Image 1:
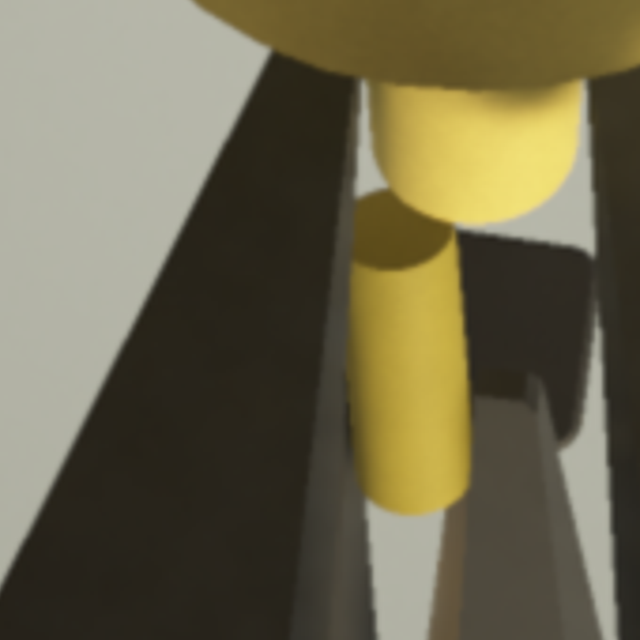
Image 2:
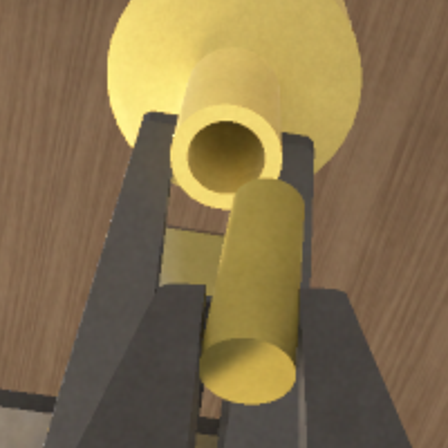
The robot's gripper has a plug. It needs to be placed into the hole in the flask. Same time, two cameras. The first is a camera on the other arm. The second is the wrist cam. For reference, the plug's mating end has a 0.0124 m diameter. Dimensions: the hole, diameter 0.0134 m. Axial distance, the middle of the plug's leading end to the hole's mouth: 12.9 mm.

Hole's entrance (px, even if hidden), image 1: [474, 133]
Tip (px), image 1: [394, 227]
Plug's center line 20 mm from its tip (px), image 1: [406, 367]
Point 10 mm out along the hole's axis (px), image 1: [473, 192]
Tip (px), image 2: [268, 207]
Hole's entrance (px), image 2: [226, 158]
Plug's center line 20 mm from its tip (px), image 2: [257, 292]
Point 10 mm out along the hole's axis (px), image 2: [223, 180]
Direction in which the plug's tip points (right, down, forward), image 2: [0.07, -0.66, 0.75]
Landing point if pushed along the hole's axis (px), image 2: [268, 176]
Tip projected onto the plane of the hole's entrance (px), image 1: [389, 153]
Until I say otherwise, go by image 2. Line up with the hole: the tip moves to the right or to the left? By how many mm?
Left, 7.4 mm
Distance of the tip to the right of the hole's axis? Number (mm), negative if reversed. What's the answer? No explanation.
+7.4
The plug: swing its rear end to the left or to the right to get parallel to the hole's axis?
Right
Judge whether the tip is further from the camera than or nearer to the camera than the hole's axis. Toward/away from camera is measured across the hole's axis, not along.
Further
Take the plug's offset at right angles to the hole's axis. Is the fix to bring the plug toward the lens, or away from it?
Toward the lens, 3.0 mm.
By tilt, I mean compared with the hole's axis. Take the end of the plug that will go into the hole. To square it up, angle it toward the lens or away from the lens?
Away from the lens
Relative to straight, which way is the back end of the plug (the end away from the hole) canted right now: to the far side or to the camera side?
Far side
